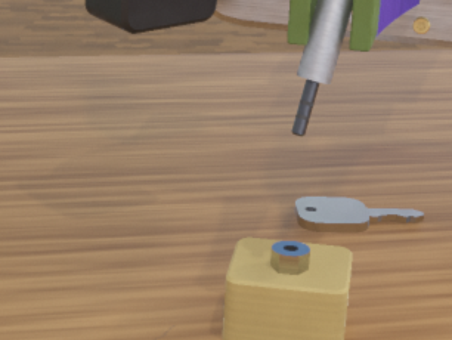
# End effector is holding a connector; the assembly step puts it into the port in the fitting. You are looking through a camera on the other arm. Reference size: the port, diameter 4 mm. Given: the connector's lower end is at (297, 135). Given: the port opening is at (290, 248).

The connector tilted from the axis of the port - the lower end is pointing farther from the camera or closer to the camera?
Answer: closer
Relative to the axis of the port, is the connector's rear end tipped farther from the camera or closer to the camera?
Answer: farther
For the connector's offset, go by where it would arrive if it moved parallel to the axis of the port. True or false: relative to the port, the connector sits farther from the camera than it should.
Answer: False
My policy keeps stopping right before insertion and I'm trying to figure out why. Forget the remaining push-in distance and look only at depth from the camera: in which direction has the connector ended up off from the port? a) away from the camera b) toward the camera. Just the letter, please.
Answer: b
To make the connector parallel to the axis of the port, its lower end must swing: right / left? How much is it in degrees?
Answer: right, 11 degrees
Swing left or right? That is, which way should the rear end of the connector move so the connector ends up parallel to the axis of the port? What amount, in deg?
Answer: left, 11 degrees
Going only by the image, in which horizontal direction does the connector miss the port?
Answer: Leftward
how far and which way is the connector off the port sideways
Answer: 0.6 mm left
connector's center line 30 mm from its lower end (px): (331, 15)
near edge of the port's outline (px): (290, 251)
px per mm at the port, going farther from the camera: 1.5
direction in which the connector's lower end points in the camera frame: [-0.26, 0.95, 0.20]
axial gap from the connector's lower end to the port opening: 31.7 mm
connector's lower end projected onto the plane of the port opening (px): (288, 253)
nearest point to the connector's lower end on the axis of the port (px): (300, 131)
